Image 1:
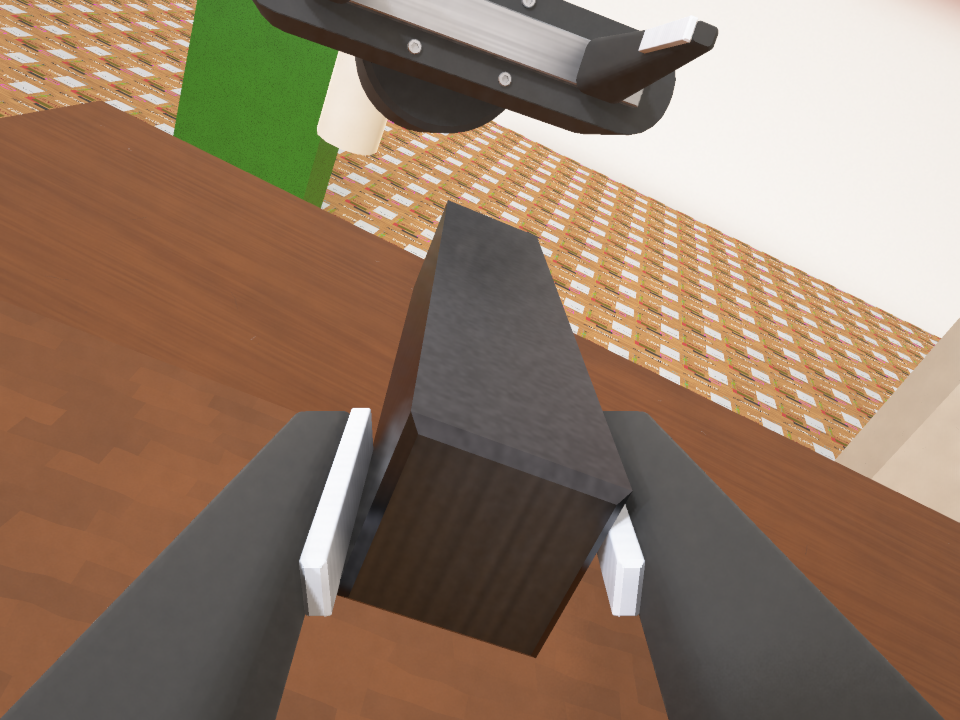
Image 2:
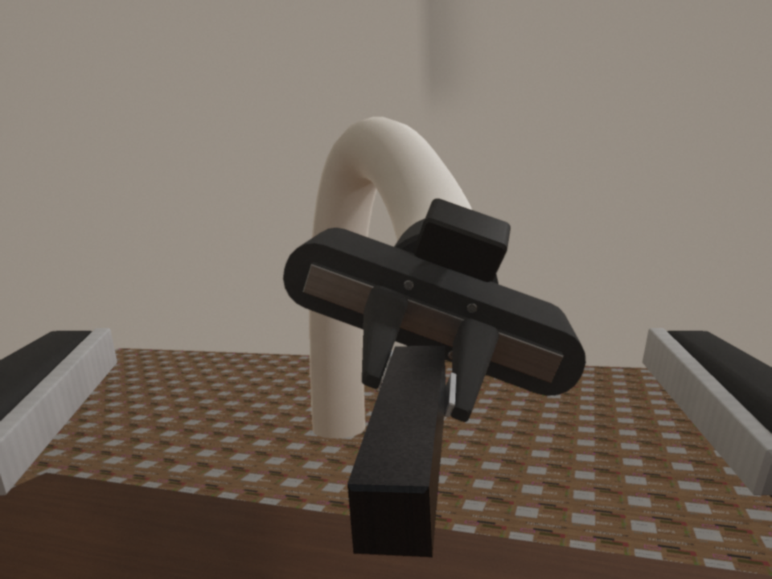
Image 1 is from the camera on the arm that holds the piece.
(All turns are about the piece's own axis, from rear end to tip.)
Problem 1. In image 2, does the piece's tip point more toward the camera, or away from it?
toward

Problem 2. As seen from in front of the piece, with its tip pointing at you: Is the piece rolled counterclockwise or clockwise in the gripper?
counterclockwise

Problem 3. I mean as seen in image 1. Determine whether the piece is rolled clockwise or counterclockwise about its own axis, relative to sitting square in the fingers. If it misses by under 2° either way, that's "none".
clockwise

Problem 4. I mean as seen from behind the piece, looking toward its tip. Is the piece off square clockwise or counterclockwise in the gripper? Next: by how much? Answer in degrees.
22° clockwise
